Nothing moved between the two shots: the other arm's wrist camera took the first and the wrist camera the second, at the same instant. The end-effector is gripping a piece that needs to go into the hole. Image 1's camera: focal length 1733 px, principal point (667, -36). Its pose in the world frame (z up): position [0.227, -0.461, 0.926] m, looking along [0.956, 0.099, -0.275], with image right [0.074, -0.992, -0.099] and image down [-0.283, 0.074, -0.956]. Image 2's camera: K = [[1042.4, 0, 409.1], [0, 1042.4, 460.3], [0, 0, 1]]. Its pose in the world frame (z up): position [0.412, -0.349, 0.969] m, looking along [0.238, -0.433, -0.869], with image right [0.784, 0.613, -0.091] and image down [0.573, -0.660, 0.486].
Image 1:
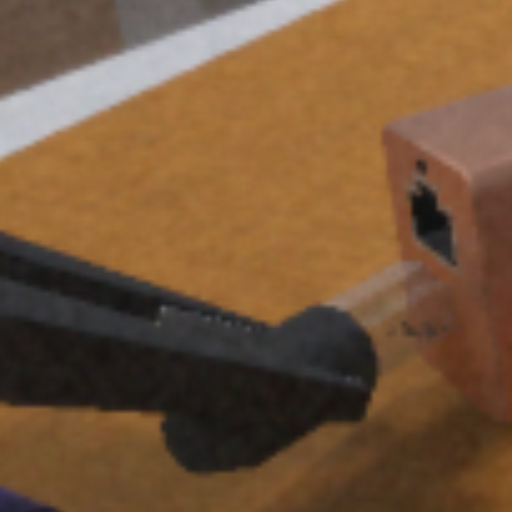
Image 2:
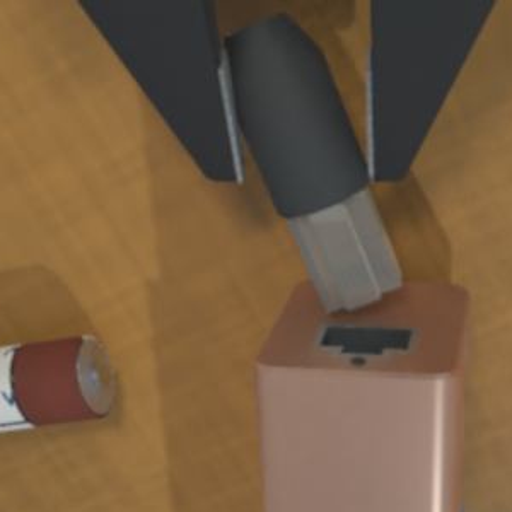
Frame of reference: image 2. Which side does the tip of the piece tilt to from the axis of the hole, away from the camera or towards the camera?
towards
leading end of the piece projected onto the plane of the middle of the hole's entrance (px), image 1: (445, 291)
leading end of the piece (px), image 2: (365, 293)
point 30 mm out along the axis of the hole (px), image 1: (212, 302)
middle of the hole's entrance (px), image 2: (366, 337)

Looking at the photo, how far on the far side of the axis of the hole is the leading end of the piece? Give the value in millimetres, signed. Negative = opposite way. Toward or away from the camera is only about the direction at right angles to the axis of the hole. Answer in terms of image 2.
9.0

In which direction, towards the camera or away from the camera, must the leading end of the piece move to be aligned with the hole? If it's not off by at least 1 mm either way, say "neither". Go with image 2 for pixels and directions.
towards
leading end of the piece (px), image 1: (423, 299)
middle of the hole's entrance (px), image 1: (432, 227)
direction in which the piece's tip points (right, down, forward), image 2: [0.35, 0.83, 0.44]
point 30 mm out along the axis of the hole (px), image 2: (363, 118)
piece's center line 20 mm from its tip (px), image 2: (311, 164)

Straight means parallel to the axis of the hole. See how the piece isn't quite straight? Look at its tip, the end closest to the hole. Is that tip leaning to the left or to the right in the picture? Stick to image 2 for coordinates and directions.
Right

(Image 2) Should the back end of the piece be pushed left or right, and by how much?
Right, 21.0°
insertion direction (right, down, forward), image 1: [0.83, -0.23, 0.50]
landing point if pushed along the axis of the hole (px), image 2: (365, 314)
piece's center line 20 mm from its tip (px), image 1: (310, 367)

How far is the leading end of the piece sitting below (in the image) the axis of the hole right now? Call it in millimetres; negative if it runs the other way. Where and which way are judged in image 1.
8.6

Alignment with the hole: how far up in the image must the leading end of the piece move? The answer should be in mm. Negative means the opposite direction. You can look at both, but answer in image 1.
8.6

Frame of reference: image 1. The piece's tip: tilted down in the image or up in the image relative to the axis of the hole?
up
